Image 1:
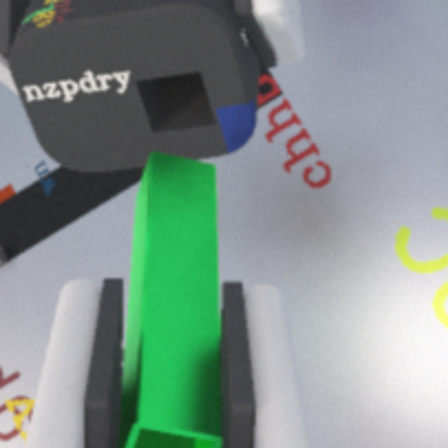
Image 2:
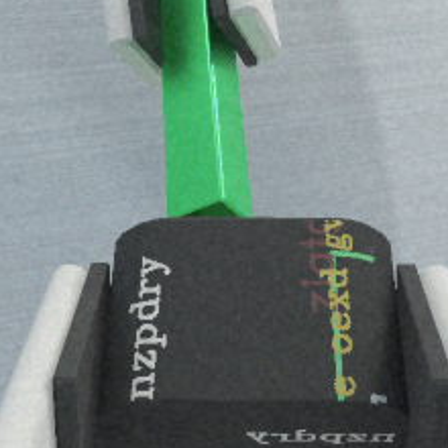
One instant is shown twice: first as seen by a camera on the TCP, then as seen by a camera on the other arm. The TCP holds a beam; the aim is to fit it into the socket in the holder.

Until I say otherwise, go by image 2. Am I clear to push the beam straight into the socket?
Not yet. Tilt the beam's tail end 5° right, pivoting on its tip. Twist it 29° counterclockwise, as seen from its tail end. Move the beam 6 mm closer to the camera. Then slide it straight in.
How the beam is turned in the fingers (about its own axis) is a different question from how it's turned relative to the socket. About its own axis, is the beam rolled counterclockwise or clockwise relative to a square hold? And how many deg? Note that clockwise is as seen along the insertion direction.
Clockwise, 13°
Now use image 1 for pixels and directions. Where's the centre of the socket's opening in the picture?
[176, 102]
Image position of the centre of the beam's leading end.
[175, 183]
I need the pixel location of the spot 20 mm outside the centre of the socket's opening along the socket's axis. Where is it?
[161, 189]
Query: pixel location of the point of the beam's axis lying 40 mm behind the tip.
[170, 409]
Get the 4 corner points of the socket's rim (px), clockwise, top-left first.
[135, 81], [200, 71], [216, 124], [152, 133]
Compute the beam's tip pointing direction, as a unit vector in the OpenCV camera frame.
[0.02, -0.53, 0.84]
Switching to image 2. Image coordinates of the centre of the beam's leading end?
[211, 221]
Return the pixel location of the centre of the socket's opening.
[206, 278]
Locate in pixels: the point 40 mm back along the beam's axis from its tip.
[196, 26]
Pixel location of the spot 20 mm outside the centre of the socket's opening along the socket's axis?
[209, 158]
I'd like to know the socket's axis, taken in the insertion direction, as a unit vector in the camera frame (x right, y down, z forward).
[-0.01, 0.74, -0.68]
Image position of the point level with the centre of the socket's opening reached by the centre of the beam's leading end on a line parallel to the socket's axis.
[208, 297]
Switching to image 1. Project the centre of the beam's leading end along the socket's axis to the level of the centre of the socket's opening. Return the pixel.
[183, 131]
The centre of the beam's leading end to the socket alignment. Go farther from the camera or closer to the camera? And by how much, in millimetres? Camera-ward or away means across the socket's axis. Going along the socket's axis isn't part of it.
Closer, 5 mm
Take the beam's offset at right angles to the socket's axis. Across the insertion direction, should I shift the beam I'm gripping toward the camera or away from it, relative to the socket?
I should shift it toward the camera.
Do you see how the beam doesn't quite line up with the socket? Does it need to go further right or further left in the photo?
It needs to go further left.
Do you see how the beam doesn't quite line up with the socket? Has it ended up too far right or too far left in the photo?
It's ended up too far right.
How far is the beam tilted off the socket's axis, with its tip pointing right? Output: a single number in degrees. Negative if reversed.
-5
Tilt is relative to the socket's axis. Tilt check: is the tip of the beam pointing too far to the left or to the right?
left
